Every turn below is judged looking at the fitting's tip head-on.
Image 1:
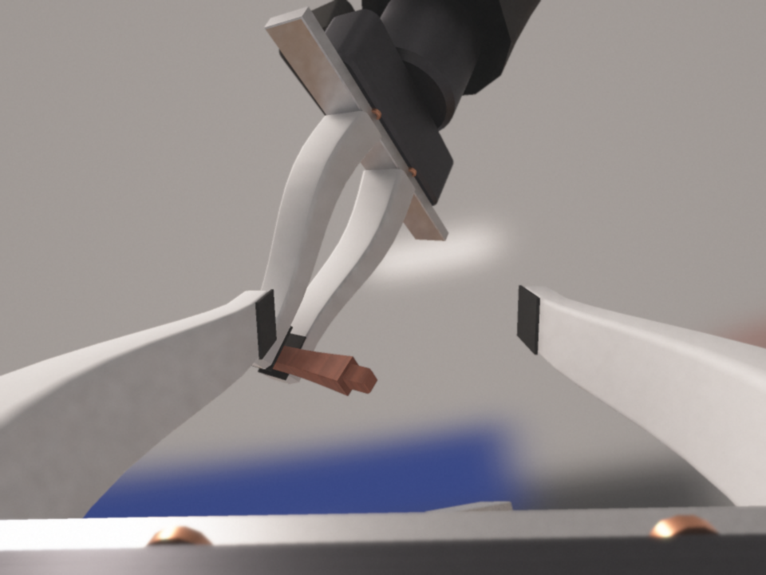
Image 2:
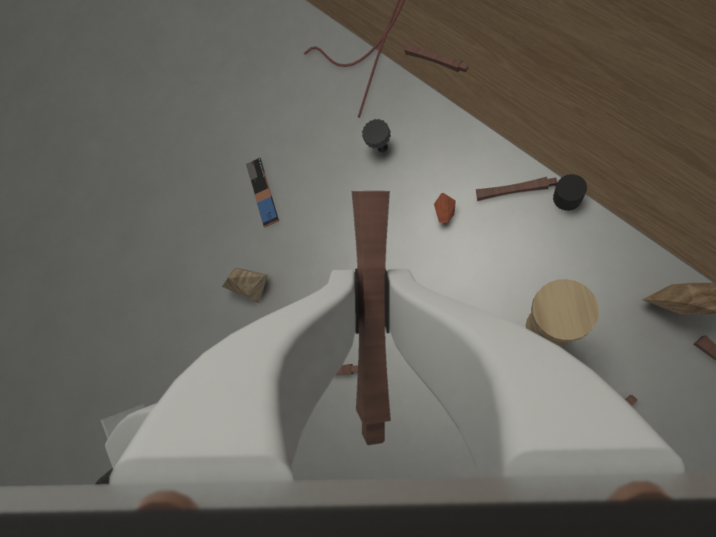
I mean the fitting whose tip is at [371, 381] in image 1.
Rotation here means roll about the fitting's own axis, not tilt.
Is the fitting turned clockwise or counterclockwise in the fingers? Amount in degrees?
Clockwise, 14°
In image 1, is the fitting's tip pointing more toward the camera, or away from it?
Toward
